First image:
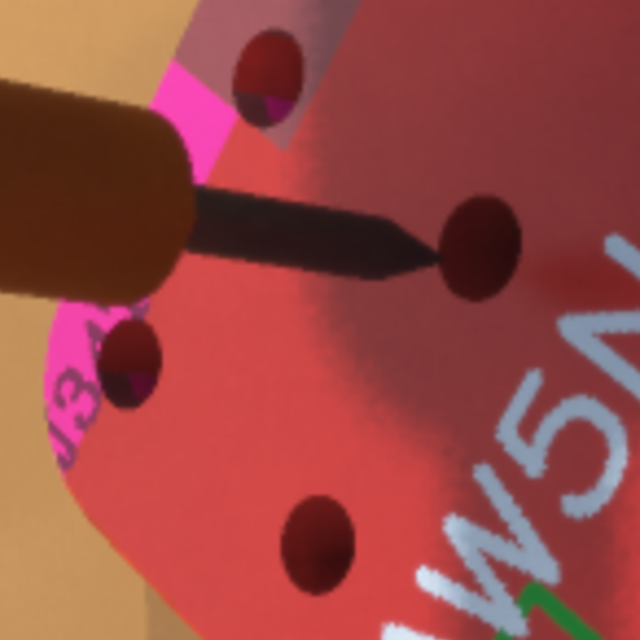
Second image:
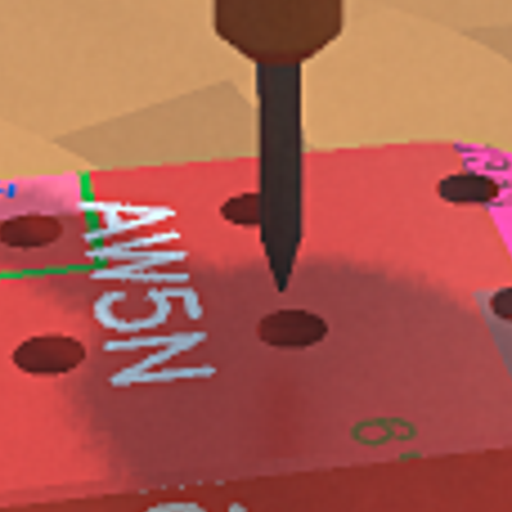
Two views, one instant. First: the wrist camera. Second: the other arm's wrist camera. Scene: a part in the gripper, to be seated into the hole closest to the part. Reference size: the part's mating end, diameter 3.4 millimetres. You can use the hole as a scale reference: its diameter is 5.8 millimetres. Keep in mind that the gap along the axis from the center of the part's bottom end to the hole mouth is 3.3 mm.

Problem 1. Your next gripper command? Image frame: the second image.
It's lined up and straight, so guide it straight in.
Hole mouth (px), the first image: (479, 248)
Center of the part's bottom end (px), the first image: (440, 259)
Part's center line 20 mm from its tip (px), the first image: (172, 215)
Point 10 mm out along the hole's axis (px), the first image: (356, 228)
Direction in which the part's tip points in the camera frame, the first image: [0.75, 0.01, 0.66]
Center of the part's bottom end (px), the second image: (281, 290)
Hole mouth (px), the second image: (291, 329)
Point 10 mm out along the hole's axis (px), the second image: (289, 222)
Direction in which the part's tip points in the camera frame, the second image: [-0.03, 0.79, 0.62]
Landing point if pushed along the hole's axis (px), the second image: (282, 325)
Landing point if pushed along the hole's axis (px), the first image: (479, 265)
